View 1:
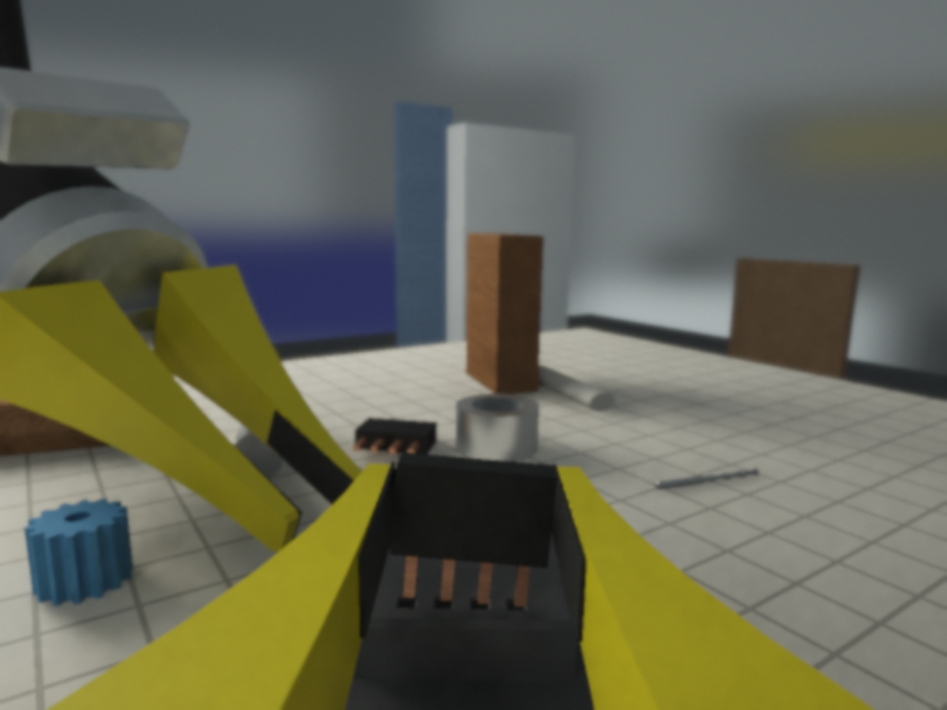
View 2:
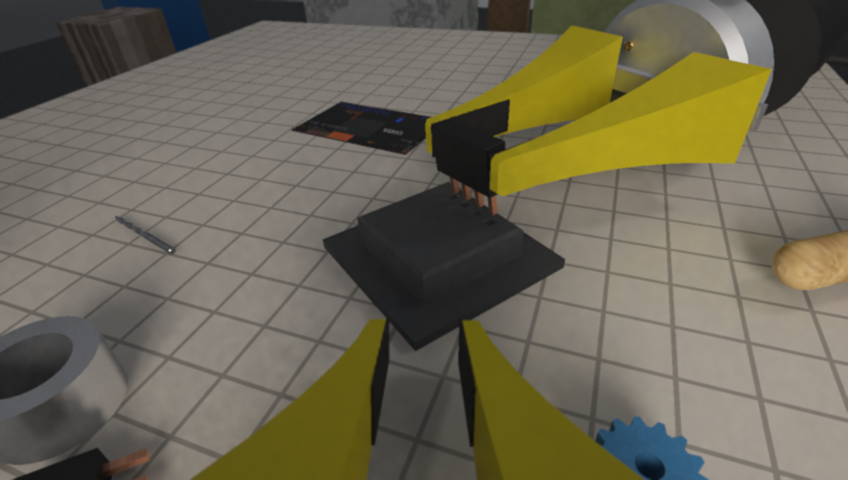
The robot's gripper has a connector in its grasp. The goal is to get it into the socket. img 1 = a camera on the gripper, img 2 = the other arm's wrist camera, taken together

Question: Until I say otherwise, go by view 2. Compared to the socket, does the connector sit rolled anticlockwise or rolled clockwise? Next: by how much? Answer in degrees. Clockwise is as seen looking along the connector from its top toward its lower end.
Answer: 0.0°
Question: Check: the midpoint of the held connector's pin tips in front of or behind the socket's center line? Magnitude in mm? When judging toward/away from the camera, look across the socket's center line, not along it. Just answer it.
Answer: behind, 2 mm
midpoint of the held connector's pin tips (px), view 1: [464, 599]
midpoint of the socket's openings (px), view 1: [461, 603]
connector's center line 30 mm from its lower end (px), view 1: [476, 464]
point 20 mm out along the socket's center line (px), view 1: [462, 518]
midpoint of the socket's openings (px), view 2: [471, 208]
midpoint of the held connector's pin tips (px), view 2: [473, 201]
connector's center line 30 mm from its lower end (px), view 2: [465, 133]
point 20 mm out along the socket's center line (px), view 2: [472, 164]
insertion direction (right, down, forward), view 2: [0.04, 0.80, 0.60]
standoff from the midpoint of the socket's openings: 2 mm
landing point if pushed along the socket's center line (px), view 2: [473, 206]
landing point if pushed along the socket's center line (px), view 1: [464, 607]
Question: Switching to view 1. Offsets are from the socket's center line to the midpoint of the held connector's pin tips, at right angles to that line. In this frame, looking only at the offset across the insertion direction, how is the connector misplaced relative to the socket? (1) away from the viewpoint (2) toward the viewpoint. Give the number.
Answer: 2
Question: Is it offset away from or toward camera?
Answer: Toward
